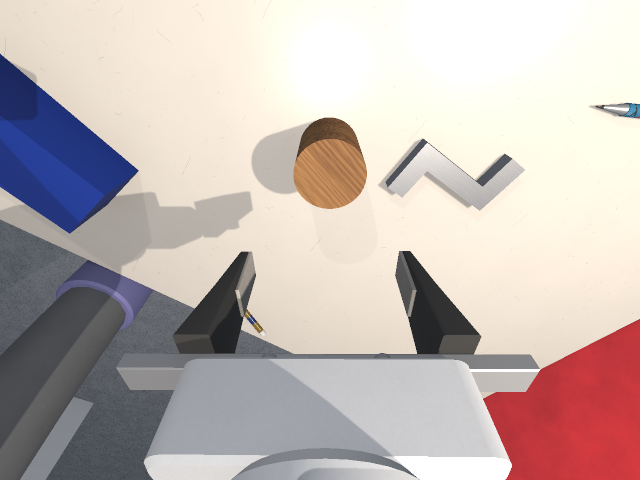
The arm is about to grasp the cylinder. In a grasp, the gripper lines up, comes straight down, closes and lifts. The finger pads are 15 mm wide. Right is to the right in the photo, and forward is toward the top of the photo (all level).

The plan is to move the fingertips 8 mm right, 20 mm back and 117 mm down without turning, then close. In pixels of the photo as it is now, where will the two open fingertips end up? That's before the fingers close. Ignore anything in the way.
(293, 196) and (375, 196)

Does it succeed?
No.

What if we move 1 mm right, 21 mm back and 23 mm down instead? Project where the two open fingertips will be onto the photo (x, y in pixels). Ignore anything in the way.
(267, 267) and (385, 267)

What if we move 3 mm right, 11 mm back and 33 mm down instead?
(272, 243) and (388, 243)

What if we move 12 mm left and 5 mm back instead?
(231, 272) and (370, 271)

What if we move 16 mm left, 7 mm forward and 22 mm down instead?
(230, 226) and (359, 226)

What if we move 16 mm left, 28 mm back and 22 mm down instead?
(239, 277) and (355, 277)

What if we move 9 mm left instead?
(236, 263) and (378, 263)

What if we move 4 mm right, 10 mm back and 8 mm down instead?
(267, 269) and (398, 269)

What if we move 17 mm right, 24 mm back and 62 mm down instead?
(300, 235) and (399, 234)
